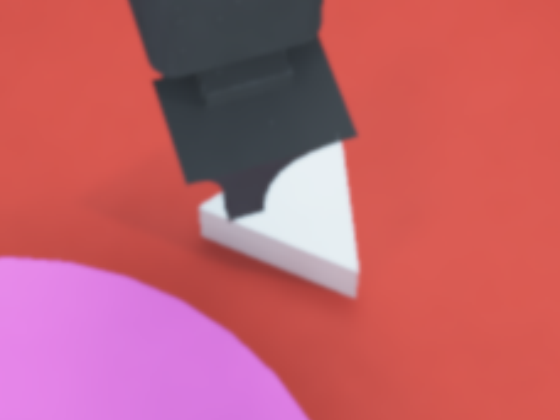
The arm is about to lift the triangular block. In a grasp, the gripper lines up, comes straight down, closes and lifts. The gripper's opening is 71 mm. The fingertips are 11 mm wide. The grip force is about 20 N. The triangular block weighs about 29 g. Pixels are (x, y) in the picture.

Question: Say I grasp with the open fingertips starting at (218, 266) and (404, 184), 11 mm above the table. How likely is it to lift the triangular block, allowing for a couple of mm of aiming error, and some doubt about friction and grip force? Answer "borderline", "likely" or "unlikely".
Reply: borderline
